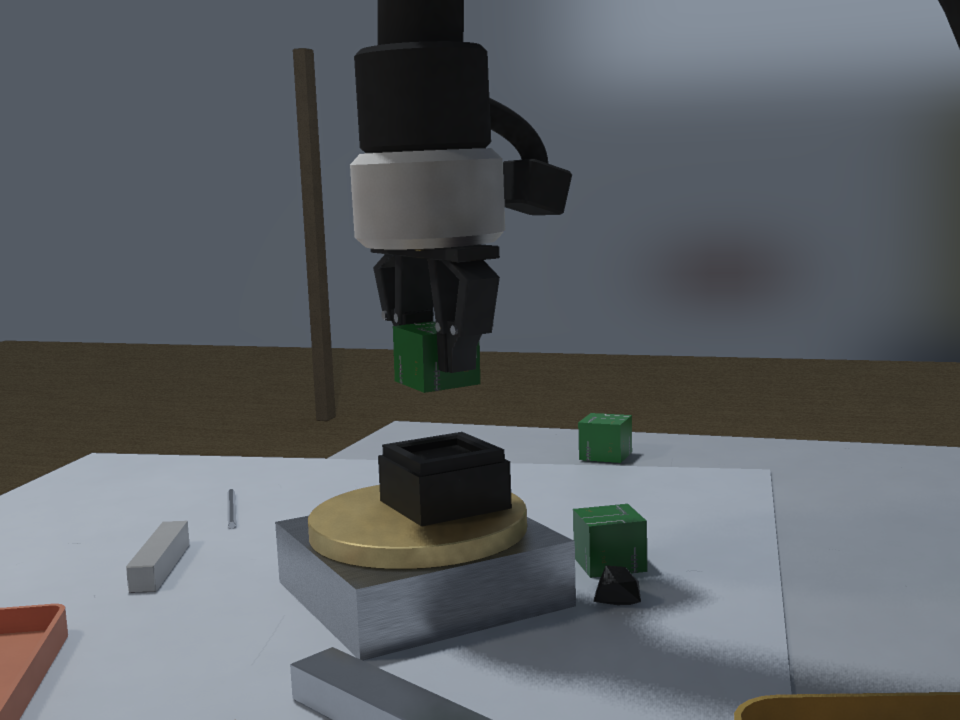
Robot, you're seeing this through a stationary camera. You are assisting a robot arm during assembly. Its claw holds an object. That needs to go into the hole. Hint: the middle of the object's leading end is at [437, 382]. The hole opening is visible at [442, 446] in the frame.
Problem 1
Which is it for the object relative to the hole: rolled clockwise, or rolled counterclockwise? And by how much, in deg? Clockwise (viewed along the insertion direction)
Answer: Counterclockwise, 3°
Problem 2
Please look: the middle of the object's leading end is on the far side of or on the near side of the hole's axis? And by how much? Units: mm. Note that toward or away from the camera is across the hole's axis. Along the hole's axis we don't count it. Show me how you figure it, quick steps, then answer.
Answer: Leading end at [437, 382], hole at [442, 446]
Gap along the axis ≈ 34.8 mm
Pushed straight in, it lands at [440, 448]
Its miss has a component of 2.0 px to the near side
Scale that way ≈ 0.48 px/mm
Offset = 2.0 / 0.48 = 4.2 mm
=> Near side, 4.2 mm
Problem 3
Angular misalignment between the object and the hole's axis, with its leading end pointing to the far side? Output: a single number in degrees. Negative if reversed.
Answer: +2
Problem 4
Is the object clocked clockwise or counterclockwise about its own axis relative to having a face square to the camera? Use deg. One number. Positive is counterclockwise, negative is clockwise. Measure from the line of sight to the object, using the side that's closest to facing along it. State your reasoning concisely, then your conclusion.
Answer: Across its leading end, its midline runs from [409, 386] to [464, 378]
Square to the camera, that would run from [405, 383] to [468, 381]
So it's rolled about 28° counterclockwise
=> +28
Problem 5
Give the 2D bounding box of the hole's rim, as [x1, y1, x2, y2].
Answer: [398, 435, 486, 458]
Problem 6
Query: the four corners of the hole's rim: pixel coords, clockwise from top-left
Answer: [398, 445], [456, 435], [486, 448], [426, 458]
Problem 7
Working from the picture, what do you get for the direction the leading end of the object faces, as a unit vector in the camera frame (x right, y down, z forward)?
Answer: [0.02, 0.98, 0.20]
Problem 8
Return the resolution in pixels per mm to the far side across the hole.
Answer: 0.5
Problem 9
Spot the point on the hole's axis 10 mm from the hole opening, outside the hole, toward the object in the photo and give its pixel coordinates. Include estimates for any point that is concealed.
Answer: [441, 428]
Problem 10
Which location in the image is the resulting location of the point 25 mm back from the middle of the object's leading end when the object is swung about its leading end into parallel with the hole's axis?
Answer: [435, 334]
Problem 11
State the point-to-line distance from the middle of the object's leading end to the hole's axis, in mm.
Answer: 4.3 mm
